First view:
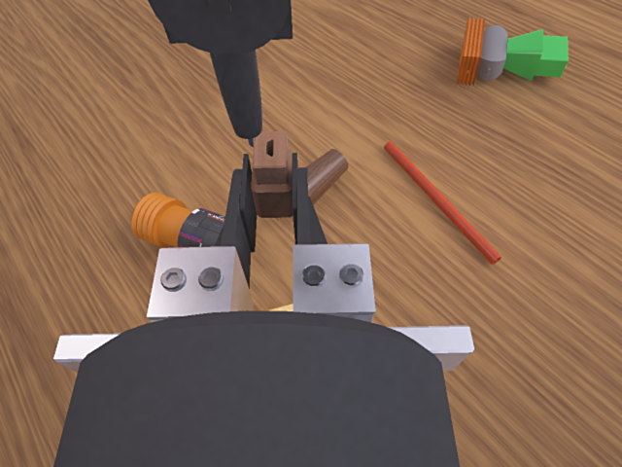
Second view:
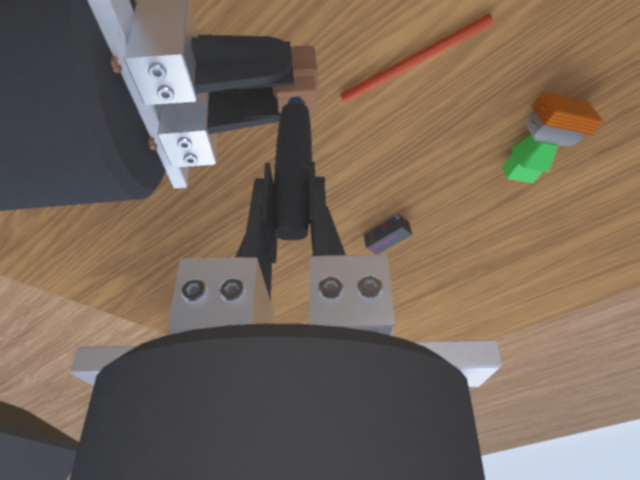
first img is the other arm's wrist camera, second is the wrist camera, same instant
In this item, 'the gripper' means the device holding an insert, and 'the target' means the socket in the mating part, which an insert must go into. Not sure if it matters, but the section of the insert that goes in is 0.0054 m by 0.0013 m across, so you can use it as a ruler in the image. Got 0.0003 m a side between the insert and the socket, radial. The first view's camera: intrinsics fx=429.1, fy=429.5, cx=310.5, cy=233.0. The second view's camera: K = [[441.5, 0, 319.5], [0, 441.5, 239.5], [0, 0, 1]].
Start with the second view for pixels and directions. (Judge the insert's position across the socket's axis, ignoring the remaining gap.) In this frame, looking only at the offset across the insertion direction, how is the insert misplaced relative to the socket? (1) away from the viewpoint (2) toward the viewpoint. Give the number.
2
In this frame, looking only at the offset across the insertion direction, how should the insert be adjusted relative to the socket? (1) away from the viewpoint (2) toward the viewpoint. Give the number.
1
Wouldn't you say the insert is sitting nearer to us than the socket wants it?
Yes
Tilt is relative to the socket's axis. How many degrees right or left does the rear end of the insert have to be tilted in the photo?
5° right.
